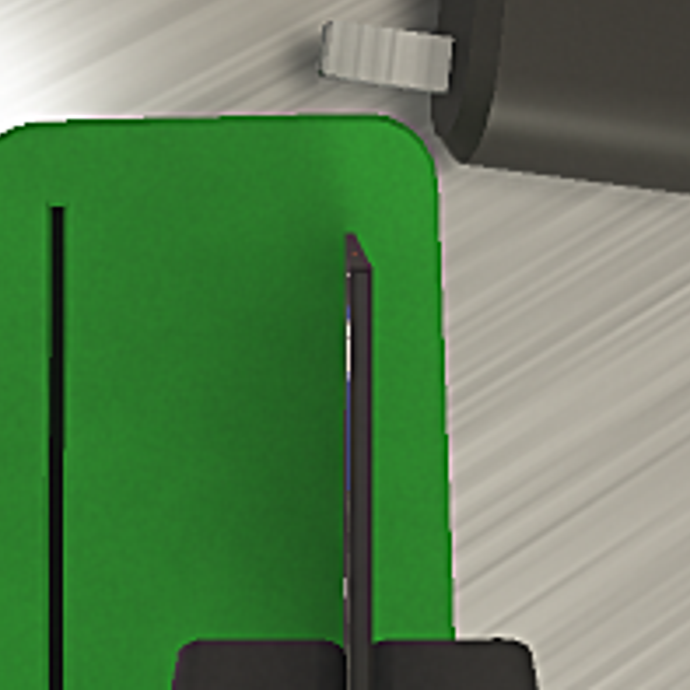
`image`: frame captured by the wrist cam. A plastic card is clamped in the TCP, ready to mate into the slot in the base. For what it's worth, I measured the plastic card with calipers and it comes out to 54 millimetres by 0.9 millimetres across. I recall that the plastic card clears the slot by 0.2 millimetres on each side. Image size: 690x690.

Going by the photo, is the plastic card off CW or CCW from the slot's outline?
It's off 2° CW.
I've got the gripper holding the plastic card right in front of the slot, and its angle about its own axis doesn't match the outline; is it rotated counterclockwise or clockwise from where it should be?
It's rotated 2° clockwise from where it should be.
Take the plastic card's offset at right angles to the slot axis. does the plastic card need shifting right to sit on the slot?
no
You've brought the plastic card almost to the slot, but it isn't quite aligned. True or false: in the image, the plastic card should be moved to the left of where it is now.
True
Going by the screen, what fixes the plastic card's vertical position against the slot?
Bring it higher
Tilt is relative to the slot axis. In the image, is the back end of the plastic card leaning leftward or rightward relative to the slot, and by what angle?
Leftward, 12°
